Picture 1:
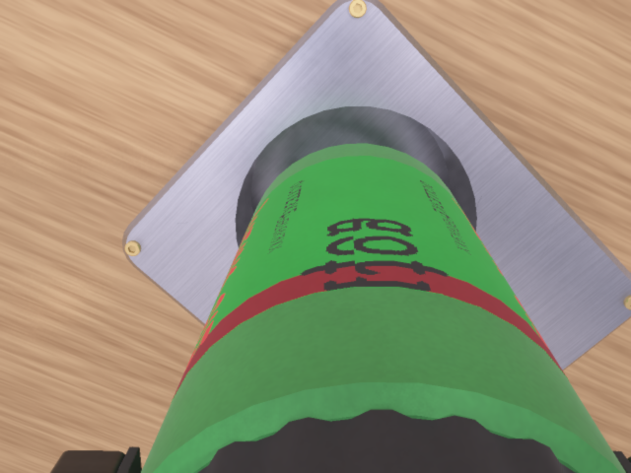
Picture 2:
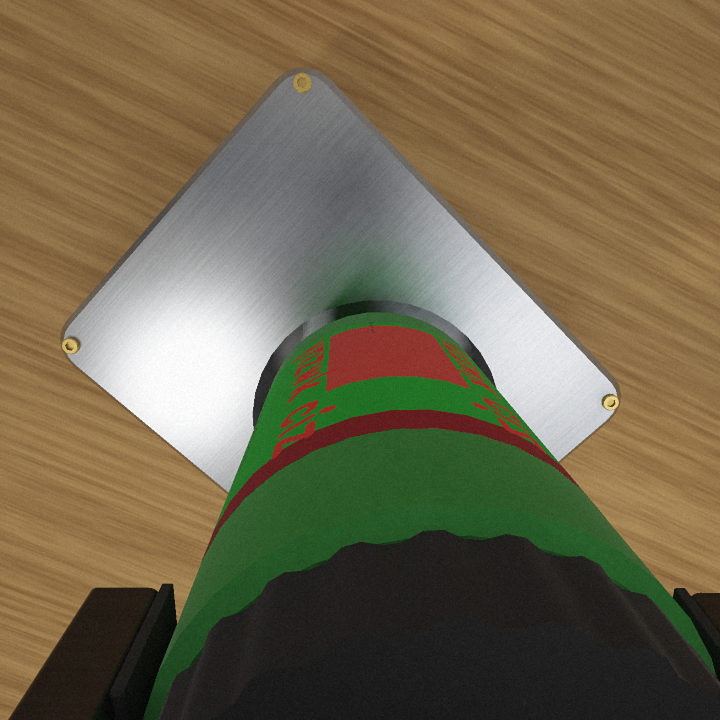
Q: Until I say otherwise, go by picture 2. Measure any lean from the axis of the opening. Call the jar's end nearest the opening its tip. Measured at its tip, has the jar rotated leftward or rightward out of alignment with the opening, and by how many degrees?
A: Leftward, 1.7°
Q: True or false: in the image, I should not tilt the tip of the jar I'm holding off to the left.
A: True
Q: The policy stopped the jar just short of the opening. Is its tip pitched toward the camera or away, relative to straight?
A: Its tip is pitched away from the camera.
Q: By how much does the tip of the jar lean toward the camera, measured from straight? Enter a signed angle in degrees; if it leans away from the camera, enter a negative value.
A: -2.4°
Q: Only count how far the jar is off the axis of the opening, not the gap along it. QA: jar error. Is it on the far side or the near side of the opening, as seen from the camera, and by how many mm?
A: Near side, 3.3 mm
